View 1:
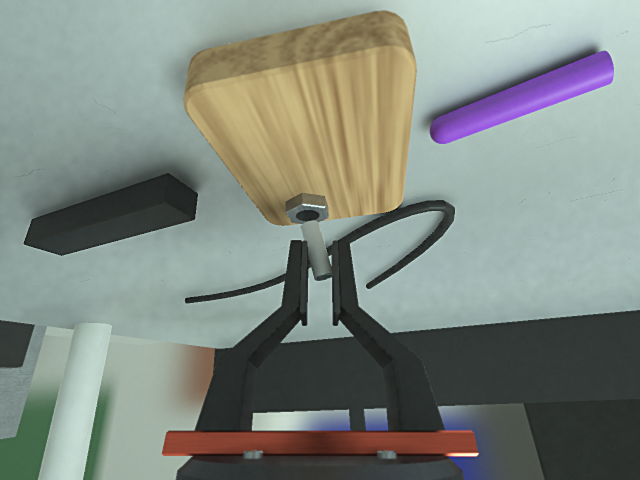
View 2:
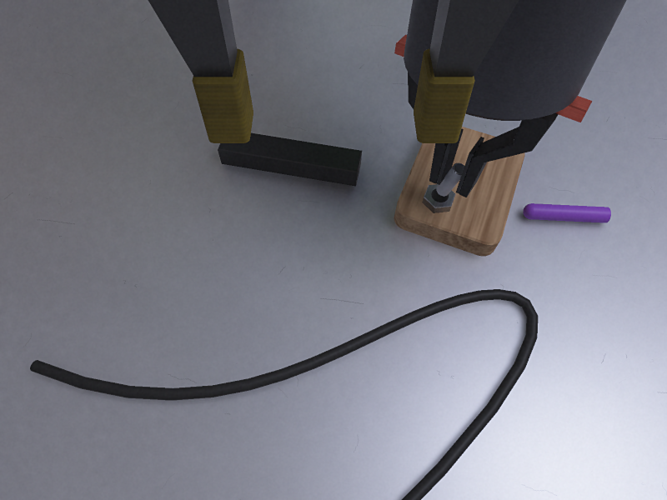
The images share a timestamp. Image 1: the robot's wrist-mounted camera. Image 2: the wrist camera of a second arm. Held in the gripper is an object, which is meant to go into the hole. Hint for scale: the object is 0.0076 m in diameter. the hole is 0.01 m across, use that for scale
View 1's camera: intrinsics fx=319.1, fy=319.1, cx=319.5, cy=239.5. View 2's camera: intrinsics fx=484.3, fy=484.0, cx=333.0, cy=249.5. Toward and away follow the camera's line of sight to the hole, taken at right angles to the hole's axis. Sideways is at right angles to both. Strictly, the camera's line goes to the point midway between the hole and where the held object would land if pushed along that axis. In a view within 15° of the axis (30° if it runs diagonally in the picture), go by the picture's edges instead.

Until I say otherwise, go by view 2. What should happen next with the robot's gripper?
Swing the object's tail end 12 degrees left and 3 degrees away from the camera, pivoting on its tip. Then push it straight in.
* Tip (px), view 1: [309, 225]
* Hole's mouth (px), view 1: [307, 215]
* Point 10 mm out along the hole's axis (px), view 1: [308, 237]
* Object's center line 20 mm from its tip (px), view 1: [322, 270]
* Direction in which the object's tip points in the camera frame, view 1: [-0.26, -0.89, 0.38]
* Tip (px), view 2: [442, 190]
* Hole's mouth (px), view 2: [439, 195]
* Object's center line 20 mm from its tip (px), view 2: [457, 171]
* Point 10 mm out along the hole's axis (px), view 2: [443, 184]
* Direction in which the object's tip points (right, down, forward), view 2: [-0.18, 0.38, 0.91]
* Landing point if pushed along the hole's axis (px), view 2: [441, 195]
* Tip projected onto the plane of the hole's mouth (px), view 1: [308, 215]
